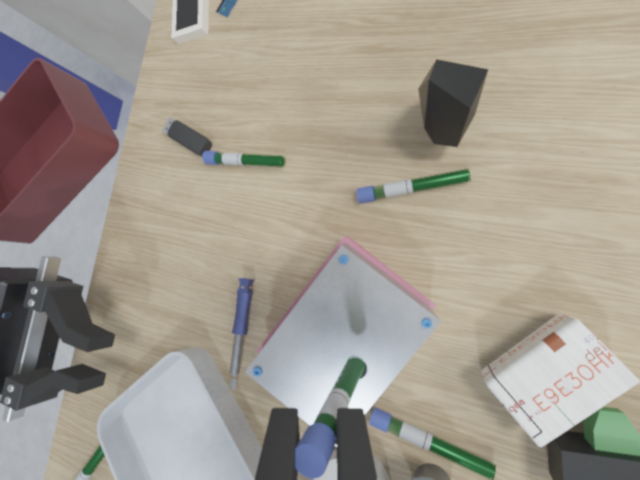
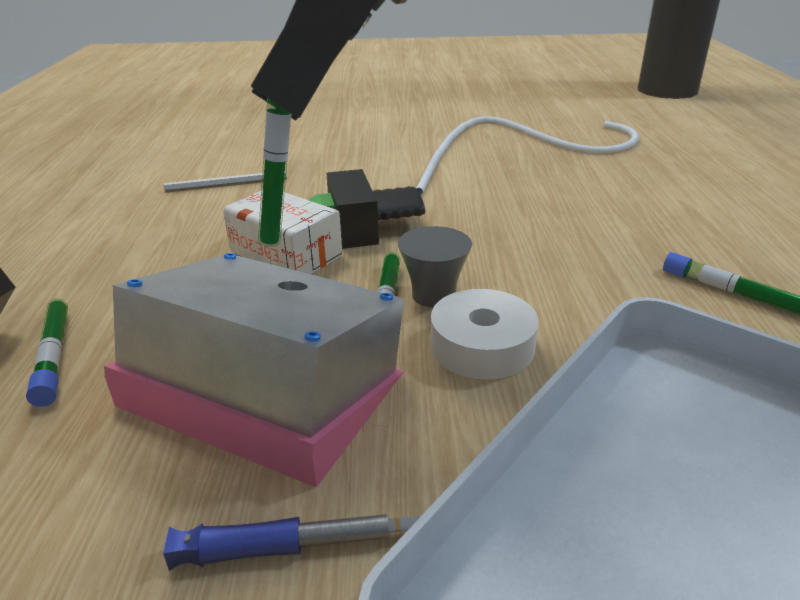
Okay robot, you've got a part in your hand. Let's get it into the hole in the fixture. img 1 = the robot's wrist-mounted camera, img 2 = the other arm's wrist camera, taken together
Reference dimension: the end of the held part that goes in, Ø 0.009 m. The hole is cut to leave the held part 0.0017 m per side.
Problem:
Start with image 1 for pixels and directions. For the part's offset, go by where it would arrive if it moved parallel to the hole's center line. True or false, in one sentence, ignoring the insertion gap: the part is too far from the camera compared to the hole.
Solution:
False, it is not too far from the camera.
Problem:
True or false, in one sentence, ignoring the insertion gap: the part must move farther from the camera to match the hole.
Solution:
True, it must move farther from the camera.
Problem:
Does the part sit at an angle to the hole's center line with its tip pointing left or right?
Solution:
right
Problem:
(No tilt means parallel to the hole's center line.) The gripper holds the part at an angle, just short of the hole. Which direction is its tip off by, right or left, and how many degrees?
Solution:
Right, 10 degrees
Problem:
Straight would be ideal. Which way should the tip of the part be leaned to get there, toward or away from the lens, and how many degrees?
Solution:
Away from the lens, 2°
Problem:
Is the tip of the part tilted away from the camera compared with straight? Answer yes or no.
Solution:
no
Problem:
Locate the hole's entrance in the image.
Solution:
[356, 368]
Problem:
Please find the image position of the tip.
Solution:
[356, 363]
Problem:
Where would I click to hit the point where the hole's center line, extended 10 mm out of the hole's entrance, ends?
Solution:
[355, 376]
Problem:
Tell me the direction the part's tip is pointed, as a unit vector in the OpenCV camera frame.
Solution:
[0.28, -0.07, 0.96]
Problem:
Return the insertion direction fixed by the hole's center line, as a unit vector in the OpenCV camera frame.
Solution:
[0.12, -0.05, 0.99]
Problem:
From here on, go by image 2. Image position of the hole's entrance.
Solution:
[292, 285]
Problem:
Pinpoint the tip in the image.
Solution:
[269, 242]
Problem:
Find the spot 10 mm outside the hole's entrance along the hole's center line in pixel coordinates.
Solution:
[294, 262]
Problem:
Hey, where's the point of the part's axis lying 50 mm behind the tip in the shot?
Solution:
[278, 118]
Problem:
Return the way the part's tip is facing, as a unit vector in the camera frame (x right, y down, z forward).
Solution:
[-0.16, 0.87, 0.46]
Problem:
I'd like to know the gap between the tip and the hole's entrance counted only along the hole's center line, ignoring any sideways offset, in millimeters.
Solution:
18 mm
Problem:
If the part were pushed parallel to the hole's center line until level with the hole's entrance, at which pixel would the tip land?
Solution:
[267, 284]
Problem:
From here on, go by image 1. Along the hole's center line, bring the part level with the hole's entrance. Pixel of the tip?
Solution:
[356, 350]
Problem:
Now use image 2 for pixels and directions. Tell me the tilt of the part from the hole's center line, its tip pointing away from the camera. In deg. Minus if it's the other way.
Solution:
10
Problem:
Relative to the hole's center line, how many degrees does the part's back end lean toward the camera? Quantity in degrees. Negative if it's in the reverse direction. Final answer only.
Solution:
10
